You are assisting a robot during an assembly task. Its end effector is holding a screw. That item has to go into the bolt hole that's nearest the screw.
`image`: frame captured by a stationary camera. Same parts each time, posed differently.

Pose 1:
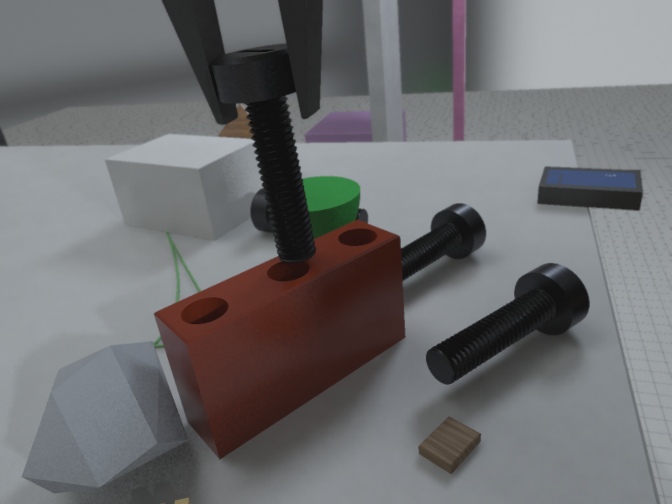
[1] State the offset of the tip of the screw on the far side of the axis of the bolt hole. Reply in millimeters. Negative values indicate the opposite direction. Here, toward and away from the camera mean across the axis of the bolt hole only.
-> 7.2
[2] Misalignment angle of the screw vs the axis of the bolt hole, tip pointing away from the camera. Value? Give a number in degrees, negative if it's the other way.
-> -1
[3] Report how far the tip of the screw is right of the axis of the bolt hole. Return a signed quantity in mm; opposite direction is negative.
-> 5.6

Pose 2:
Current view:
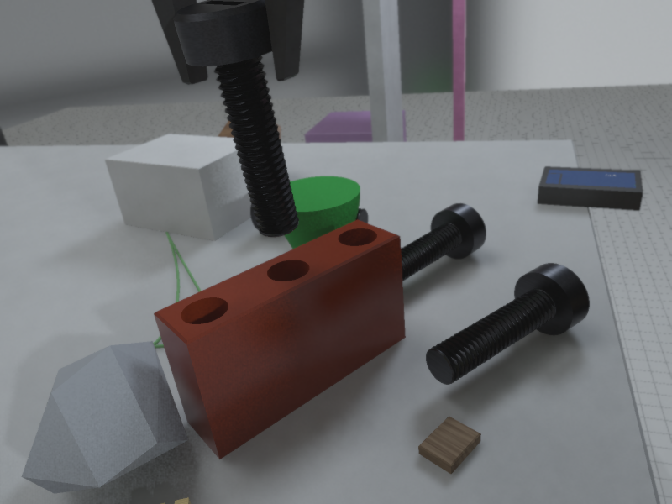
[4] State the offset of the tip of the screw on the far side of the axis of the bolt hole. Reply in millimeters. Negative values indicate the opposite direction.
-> -1.9
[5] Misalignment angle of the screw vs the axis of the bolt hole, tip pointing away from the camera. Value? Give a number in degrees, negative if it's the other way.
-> 6
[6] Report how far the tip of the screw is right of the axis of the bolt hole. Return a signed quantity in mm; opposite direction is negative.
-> -1.0

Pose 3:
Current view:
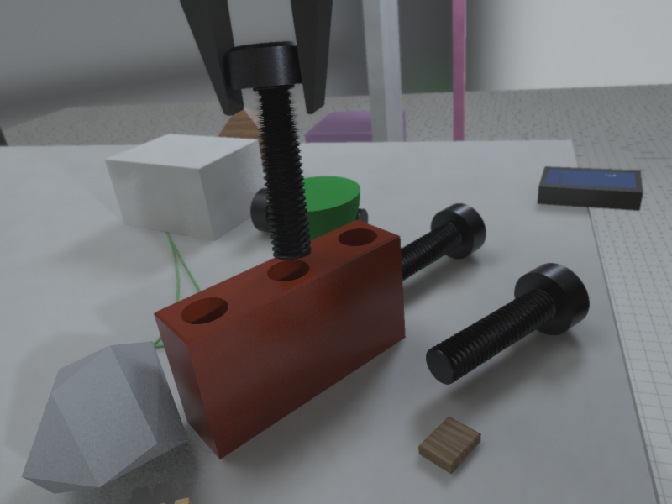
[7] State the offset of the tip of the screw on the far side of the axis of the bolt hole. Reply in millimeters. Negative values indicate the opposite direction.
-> 5.6
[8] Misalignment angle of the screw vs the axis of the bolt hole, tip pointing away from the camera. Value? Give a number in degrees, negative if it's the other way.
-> -10
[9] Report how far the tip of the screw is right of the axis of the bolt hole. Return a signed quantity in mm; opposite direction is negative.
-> 3.2

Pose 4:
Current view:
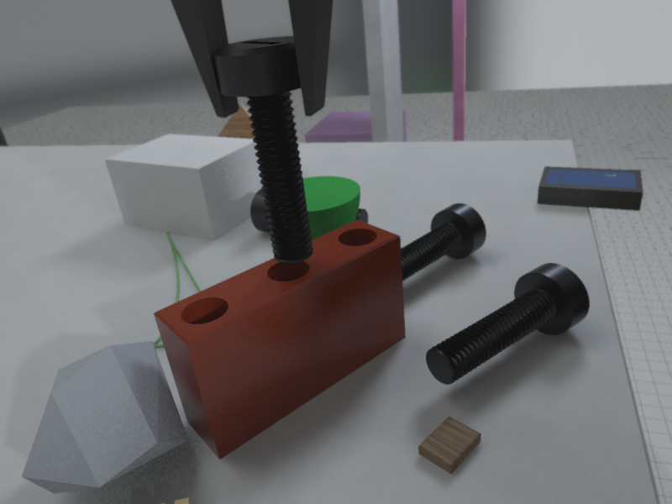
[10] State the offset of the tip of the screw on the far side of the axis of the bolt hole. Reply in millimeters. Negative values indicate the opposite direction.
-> 0.5
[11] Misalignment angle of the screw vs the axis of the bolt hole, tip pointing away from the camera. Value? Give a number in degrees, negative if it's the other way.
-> 0
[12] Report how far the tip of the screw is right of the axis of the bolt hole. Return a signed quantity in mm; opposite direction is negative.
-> 3.8

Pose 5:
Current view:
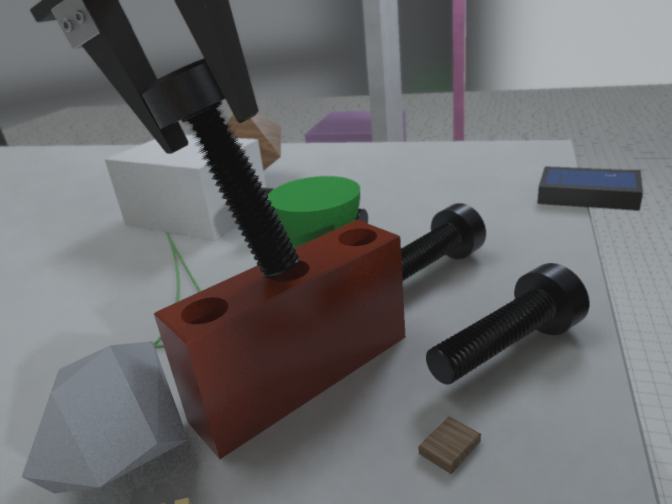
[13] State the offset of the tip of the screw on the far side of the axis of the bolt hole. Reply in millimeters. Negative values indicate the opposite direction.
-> -5.4
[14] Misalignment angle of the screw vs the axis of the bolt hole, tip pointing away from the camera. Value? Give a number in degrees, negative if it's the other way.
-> -10
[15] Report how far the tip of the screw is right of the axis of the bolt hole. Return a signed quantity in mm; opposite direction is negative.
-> -3.0

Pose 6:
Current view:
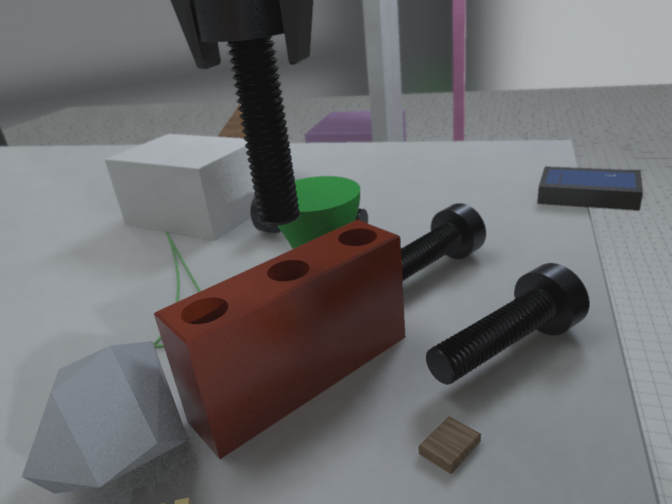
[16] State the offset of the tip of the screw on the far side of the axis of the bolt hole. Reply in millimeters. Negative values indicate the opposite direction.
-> 0.0
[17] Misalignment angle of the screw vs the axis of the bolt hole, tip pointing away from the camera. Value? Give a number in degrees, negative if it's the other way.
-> 0
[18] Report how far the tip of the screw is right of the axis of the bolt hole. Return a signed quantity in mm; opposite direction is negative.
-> 0.0

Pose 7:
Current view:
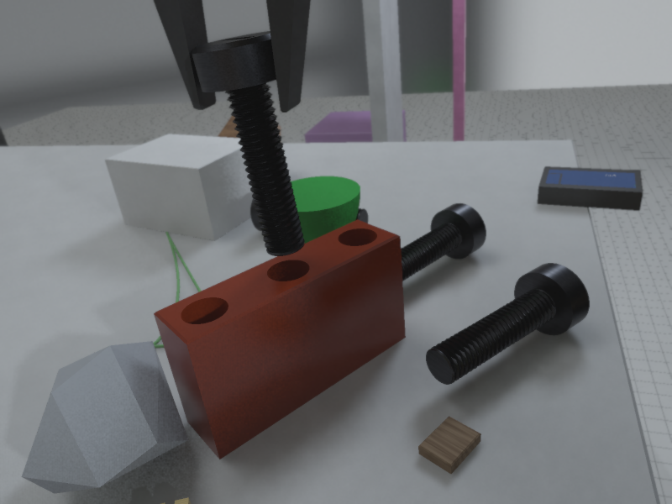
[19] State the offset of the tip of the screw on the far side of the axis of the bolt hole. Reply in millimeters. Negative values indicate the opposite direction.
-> 5.1
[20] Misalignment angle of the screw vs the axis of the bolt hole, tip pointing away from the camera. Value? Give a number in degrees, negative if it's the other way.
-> -2
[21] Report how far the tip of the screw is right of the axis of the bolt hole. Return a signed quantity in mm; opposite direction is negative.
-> 0.6

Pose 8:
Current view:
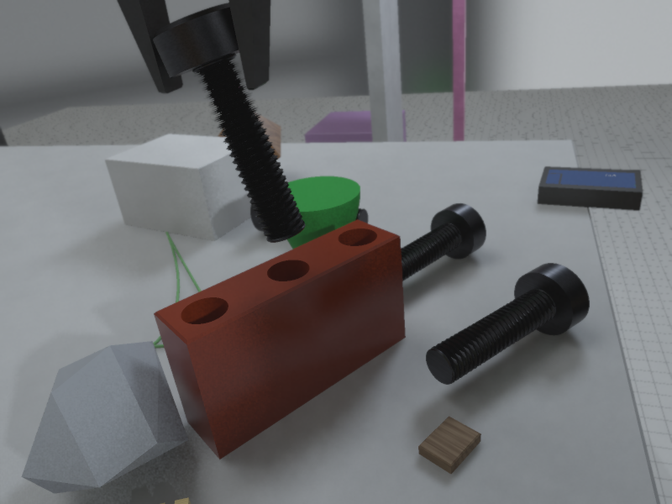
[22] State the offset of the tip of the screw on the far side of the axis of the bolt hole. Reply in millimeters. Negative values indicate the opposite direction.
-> -5.9
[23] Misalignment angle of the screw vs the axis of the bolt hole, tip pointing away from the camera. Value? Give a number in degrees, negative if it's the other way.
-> -8
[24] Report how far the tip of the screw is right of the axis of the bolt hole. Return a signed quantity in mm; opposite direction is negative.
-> 2.0
